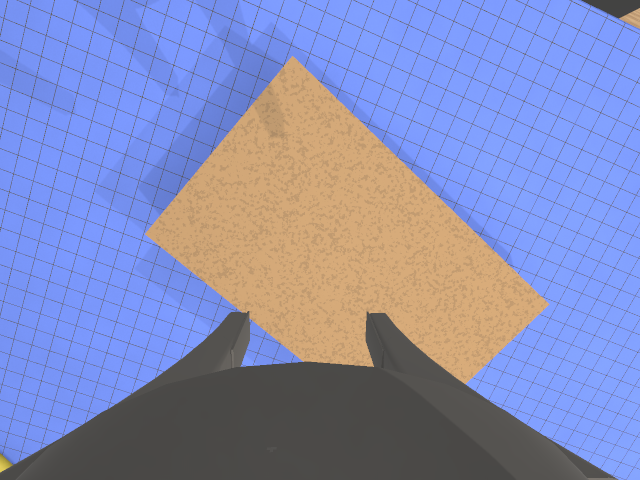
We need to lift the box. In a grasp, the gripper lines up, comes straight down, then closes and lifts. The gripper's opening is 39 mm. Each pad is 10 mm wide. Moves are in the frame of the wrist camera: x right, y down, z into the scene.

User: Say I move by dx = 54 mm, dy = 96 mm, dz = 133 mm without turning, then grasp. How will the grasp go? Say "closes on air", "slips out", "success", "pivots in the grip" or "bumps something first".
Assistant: slips out
